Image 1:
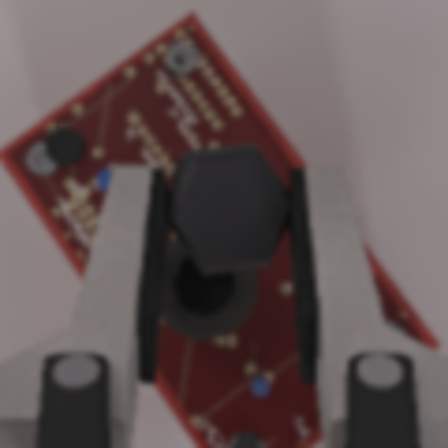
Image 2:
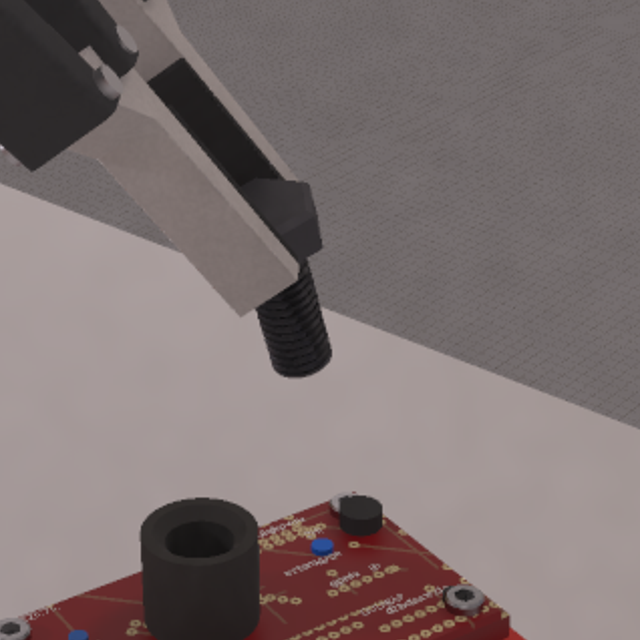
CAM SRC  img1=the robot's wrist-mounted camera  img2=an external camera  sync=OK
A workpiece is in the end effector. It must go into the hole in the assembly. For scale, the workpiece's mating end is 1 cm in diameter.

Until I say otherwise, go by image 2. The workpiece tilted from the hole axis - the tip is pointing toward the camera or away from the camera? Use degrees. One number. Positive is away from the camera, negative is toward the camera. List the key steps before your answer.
If it were straight, the workpiece would be seen about 61° from end-on
It's seen about 53° from end-on
Its back end leans 61 - 53 = 8° toward the camera, so its tip points away from the camera
So: 8
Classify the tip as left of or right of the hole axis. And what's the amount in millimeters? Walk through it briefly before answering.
Tip at (302, 359), hole at (199, 530)
Gap along the axis ≈ 32.7 mm
Pushed straight in, it lands at (303, 533)
Its miss has a component of 104.0 px right
Scale that way ≈ 6.11 px/mm
Offset = 104.0 / 6.11 = 17.0 mm
So: 17.0 mm right
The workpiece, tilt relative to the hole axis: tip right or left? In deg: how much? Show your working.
Tip at (302, 359)
20 mm back along its center line: (273, 258)
If it were straight, that would be at (301, 245)
The difference has a component of 28.5 px left
At about 6.6 px/mm, that's 28.5 / 6.6 = 4.3 mm
Its back end leans asin(4.3 / 20) = 12° that way, so its tip points right
So: 12° right
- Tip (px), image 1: (201, 178)
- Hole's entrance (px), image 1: (203, 284)
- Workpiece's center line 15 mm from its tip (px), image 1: (215, 194)
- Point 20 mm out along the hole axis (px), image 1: (201, 287)
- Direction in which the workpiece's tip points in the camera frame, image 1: [-0.16, 0.01, 0.99]
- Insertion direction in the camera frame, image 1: [0.00, 0.22, 0.98]
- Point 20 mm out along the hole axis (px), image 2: (196, 426)
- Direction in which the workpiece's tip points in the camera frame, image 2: [0.23, 0.81, 0.54]
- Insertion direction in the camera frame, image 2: [0.02, 0.91, 0.42]
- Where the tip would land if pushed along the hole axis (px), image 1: (205, 188)
